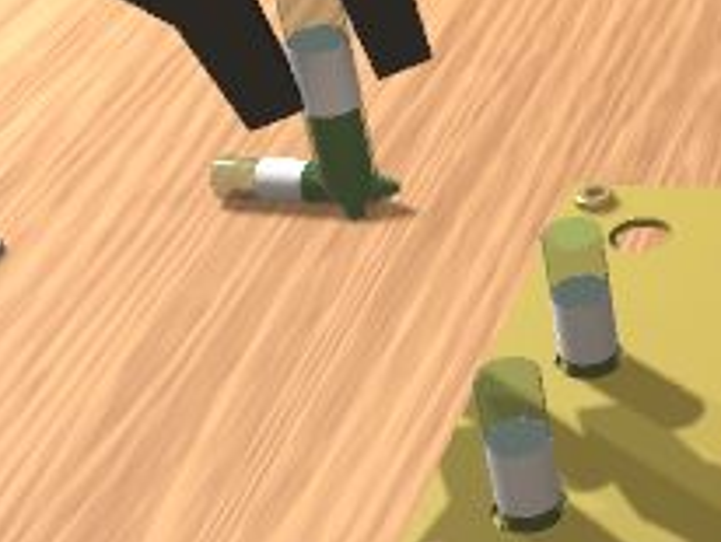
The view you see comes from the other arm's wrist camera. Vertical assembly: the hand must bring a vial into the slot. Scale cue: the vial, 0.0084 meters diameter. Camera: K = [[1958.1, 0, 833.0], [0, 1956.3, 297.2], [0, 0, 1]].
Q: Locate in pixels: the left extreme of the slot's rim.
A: (608, 240)

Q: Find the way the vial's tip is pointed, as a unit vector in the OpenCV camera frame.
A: [0.05, 0.82, 0.57]

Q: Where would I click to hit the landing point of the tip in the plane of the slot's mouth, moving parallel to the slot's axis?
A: (381, 326)

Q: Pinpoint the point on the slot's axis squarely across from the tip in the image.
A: (626, 132)

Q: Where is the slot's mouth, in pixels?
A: (640, 235)

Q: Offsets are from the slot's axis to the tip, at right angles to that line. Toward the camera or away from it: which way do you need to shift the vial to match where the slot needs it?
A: Away

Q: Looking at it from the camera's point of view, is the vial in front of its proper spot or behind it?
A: front

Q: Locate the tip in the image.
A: (357, 220)

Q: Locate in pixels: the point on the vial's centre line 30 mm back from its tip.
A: (316, 32)

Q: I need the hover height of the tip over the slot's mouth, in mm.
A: 18.6 mm

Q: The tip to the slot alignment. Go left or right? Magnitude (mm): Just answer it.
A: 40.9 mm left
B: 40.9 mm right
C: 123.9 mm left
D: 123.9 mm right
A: B

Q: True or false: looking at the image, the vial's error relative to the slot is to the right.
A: False

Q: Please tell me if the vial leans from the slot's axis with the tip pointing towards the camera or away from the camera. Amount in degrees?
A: away, 0.2 degrees

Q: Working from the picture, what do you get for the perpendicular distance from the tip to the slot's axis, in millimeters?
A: 43.0 mm
